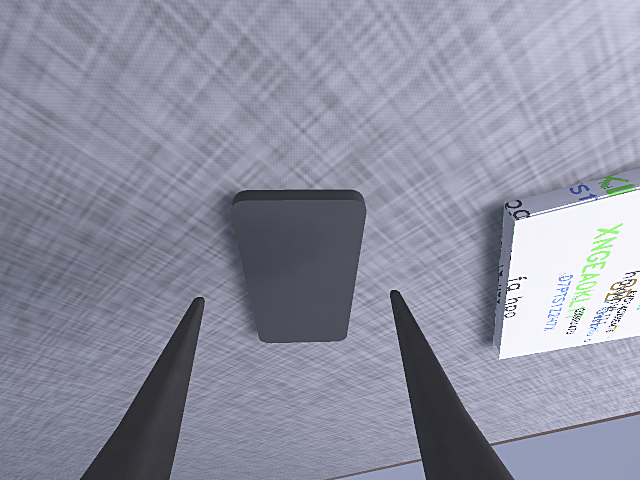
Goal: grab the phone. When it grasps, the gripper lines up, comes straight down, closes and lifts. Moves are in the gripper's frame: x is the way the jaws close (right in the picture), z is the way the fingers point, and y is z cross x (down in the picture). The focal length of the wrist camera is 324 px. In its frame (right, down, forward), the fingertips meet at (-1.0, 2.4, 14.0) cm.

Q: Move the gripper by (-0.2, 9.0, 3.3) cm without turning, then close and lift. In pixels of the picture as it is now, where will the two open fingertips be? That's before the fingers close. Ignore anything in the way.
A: (244, 334) and (359, 330)

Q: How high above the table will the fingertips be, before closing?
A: 1.3 cm

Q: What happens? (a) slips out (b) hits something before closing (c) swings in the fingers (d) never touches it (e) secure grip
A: d
